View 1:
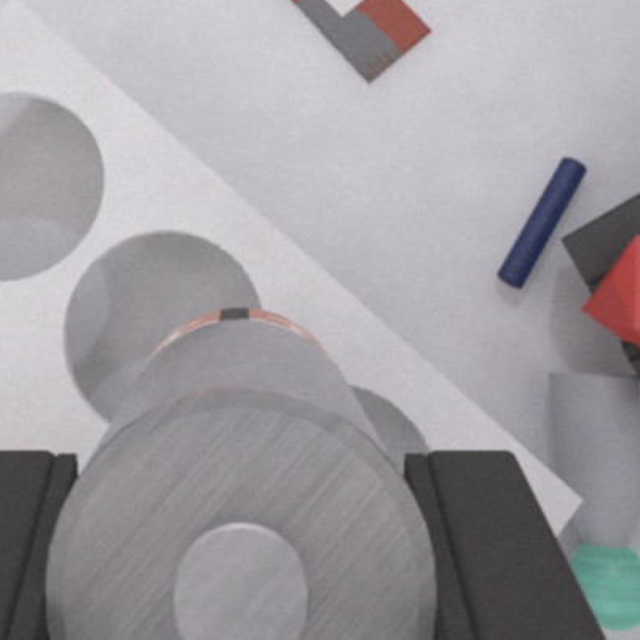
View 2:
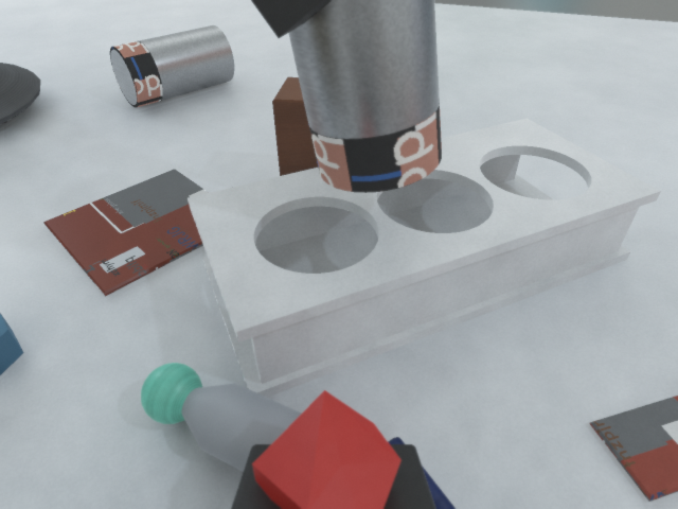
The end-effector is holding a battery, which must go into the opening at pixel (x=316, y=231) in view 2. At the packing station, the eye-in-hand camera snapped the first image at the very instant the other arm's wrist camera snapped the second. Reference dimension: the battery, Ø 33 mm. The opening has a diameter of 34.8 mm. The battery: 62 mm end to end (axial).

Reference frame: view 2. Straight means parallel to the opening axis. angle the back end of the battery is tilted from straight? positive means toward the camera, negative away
-3°

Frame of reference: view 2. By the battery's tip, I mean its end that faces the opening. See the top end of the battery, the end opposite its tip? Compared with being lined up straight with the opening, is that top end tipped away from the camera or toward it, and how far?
Away from the camera, 3 degrees.

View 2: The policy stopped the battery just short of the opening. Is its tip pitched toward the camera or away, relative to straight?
Its tip is pitched toward the camera.

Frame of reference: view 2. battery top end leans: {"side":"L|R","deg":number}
{"side":"L","deg":9}

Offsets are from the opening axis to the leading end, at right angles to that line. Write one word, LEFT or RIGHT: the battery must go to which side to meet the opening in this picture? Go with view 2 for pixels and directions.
LEFT

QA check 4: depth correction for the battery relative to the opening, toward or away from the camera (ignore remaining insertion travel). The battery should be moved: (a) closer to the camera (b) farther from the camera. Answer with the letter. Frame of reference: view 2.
a

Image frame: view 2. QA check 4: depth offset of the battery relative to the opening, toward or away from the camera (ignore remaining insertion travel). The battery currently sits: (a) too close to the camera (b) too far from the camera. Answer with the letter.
b

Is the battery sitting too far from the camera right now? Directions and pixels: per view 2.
Yes
